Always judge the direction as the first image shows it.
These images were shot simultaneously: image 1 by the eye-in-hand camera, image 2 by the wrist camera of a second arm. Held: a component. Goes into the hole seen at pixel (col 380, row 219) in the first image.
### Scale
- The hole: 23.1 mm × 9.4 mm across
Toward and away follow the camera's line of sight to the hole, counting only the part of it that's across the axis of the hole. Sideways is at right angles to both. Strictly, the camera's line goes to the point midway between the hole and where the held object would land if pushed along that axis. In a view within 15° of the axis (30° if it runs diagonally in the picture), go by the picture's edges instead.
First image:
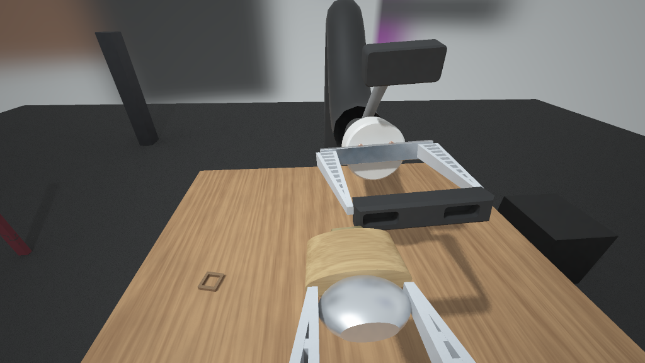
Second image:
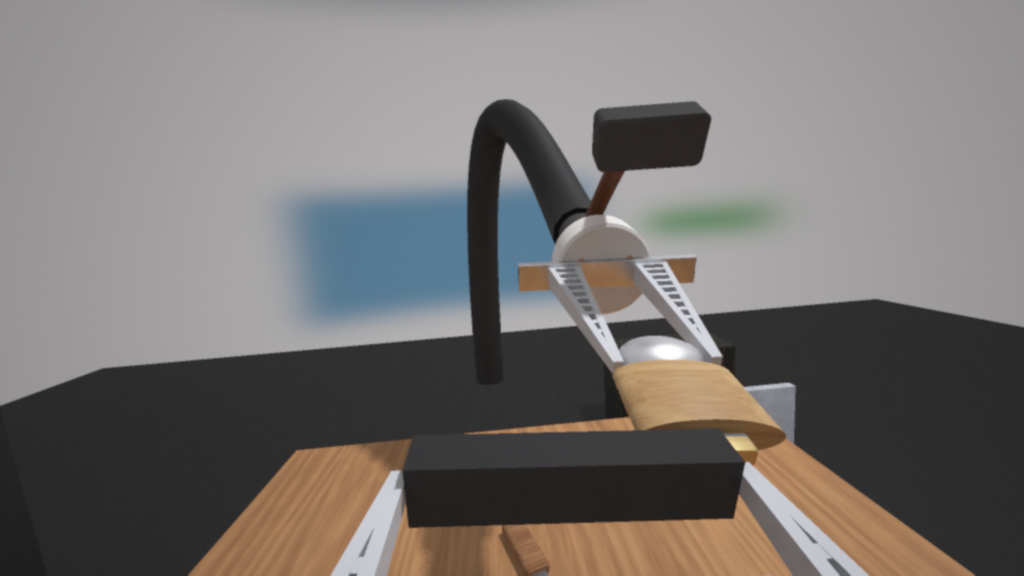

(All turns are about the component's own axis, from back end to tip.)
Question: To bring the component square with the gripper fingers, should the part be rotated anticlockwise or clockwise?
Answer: Clockwise
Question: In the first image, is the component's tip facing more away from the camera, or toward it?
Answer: Away
